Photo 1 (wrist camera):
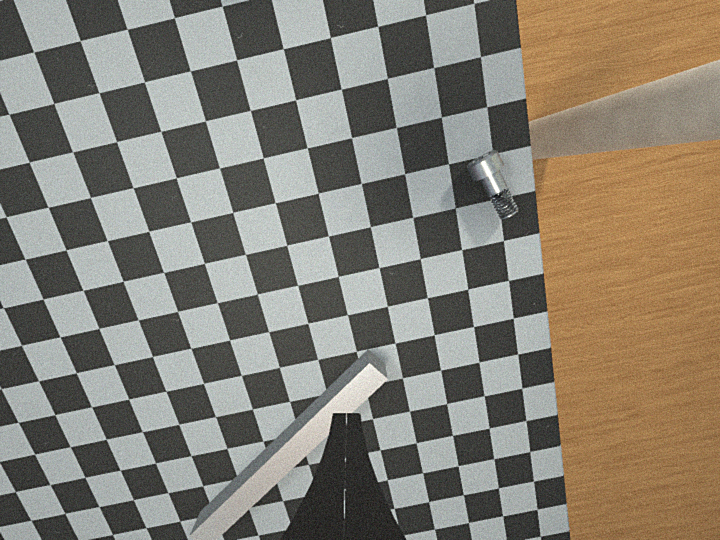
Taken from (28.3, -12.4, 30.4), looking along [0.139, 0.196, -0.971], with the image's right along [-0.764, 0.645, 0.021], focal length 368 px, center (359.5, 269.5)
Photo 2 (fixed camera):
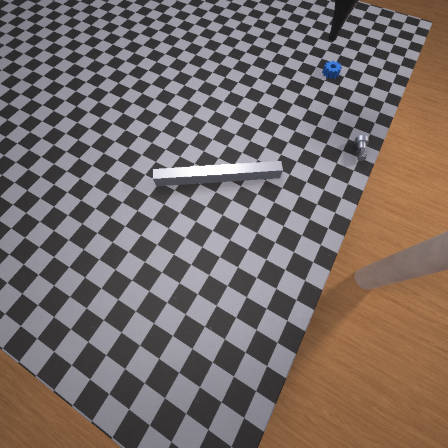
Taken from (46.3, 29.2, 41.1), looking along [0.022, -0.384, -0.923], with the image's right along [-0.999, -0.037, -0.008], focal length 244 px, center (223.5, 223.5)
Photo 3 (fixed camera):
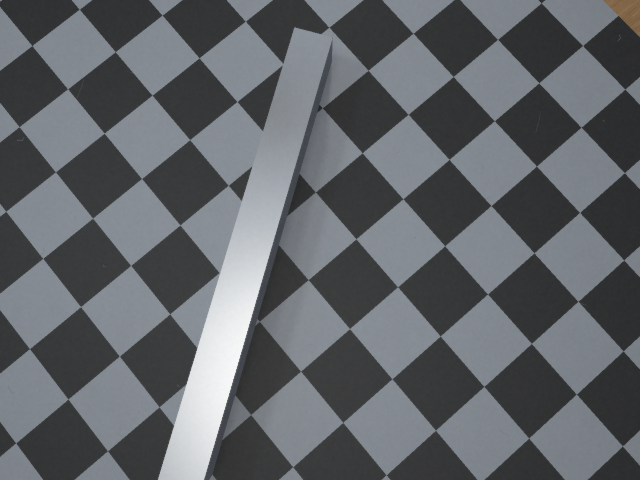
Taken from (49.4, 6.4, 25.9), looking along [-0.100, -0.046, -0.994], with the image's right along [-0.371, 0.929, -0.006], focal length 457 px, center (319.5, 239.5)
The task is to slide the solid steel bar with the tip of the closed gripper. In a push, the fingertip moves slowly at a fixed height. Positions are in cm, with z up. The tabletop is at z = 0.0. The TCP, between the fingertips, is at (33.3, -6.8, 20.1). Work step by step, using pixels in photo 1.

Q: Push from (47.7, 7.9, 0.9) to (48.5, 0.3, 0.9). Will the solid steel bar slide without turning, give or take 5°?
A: Center of mass: (285, 451)
Path: (335, 479) to (274, 433)
Looking along the push, its line passes 0.5 cm right of the center of mass.
Pushing on the right turns it counterclockwise.
Answer: No.
